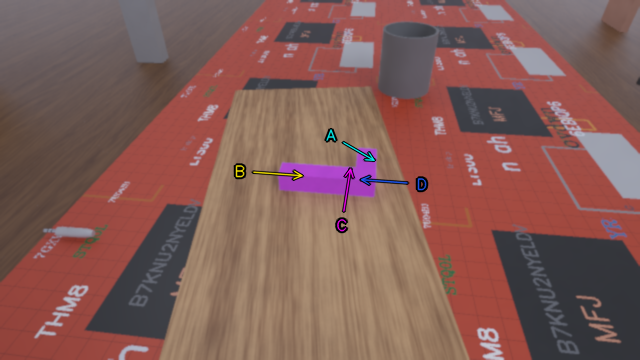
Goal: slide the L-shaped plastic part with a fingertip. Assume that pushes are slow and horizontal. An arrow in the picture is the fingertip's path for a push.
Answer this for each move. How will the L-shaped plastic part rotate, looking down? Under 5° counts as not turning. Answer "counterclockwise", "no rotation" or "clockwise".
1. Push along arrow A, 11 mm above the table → clockwise
